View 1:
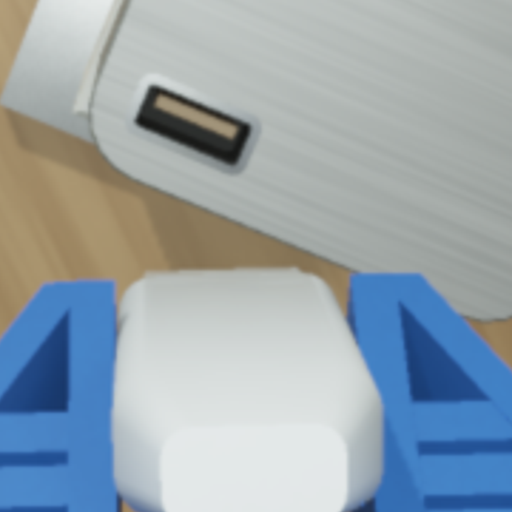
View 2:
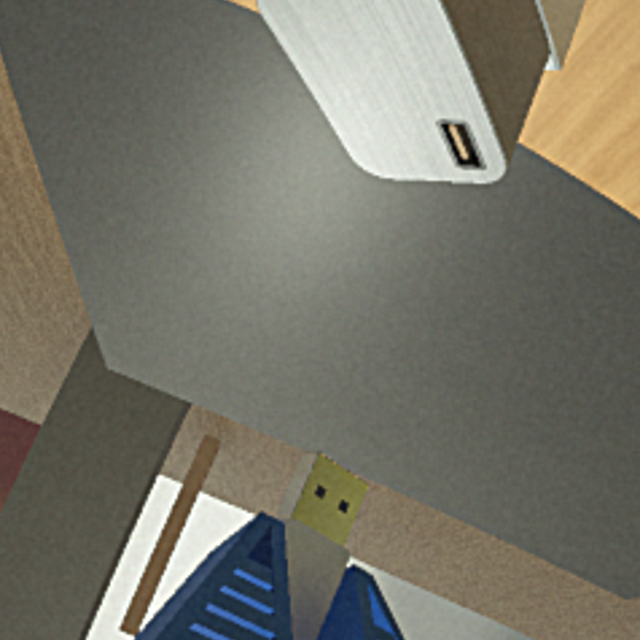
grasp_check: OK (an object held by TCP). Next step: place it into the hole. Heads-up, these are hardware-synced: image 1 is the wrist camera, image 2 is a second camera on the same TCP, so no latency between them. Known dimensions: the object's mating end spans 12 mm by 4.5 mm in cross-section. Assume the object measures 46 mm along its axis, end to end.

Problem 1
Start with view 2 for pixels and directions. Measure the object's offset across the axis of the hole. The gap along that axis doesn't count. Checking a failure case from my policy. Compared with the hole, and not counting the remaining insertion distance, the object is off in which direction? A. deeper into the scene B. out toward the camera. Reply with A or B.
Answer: B

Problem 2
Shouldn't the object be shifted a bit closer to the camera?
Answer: No

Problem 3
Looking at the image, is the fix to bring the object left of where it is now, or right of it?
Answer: The fix is to bring it left.

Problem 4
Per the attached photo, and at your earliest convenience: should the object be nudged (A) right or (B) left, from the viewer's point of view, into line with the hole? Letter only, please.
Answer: B
